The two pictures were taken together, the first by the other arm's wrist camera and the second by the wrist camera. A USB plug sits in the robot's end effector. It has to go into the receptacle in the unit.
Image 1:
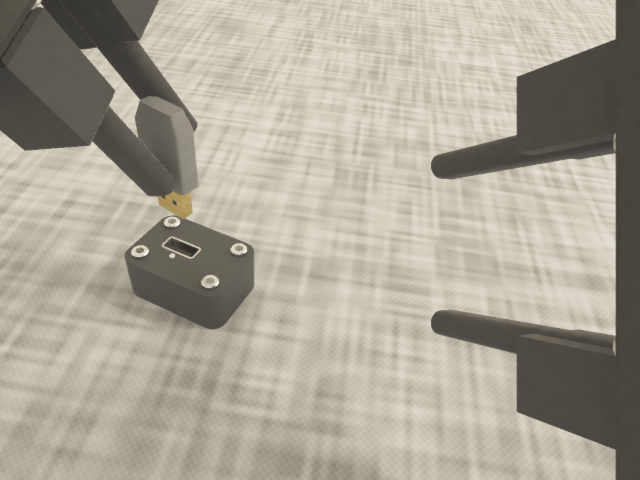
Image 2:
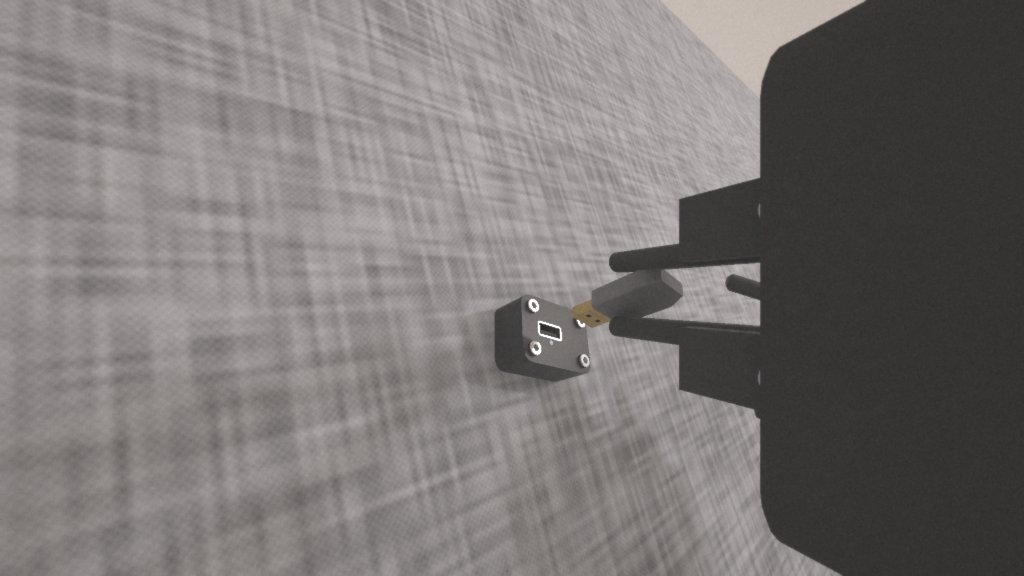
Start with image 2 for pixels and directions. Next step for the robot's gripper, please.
Turn the USB plug 9° anticlockwise, as seen from its tail end. Then guide it straight in.
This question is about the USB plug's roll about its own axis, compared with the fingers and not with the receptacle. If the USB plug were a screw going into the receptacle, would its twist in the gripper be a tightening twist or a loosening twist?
It would be a tightening twist of 26 degrees.
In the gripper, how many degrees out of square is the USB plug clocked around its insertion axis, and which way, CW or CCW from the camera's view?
26° CW
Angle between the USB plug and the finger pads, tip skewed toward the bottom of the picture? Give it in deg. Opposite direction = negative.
20
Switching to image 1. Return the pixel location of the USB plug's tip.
(175, 209)
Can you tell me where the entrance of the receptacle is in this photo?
(181, 247)
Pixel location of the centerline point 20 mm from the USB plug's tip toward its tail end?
(168, 160)
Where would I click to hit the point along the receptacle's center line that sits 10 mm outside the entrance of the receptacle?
(178, 227)
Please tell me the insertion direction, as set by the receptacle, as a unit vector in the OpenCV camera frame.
[-0.07, 0.73, 0.68]
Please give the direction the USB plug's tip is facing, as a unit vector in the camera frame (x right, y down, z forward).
[-0.07, 0.73, 0.68]
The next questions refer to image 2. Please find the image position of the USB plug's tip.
(582, 317)
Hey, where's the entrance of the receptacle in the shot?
(549, 331)
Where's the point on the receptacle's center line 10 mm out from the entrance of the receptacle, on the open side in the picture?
(567, 324)
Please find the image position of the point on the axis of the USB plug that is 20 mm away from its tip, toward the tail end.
(623, 301)
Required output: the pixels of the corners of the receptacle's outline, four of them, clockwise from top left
(539, 322), (559, 328), (560, 339), (539, 333)
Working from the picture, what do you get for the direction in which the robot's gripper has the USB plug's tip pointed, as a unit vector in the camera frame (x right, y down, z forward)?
[-0.65, 0.34, 0.68]
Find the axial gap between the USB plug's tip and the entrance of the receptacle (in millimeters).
18.0 mm
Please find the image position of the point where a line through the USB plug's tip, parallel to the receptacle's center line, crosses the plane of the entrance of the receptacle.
(549, 330)
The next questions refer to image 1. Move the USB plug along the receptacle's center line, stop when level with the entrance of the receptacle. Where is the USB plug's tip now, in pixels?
(181, 247)
